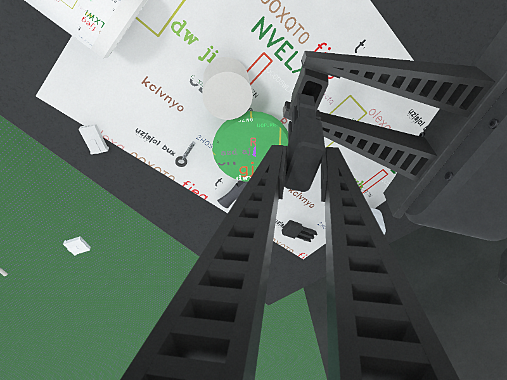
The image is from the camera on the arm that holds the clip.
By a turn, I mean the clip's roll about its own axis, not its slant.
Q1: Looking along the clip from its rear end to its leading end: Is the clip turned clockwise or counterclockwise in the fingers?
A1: clockwise
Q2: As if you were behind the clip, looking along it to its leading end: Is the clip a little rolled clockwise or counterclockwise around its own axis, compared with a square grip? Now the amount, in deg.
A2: clockwise, 15°
